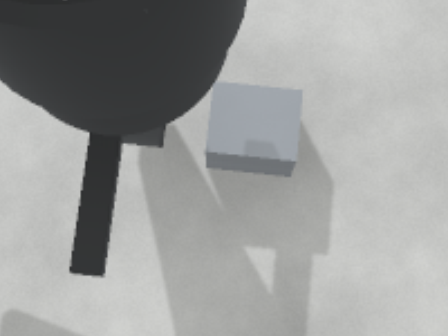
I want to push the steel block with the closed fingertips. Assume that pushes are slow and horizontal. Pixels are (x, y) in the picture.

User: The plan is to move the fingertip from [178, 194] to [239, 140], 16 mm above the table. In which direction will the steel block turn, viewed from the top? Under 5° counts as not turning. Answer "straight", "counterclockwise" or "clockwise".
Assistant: clockwise
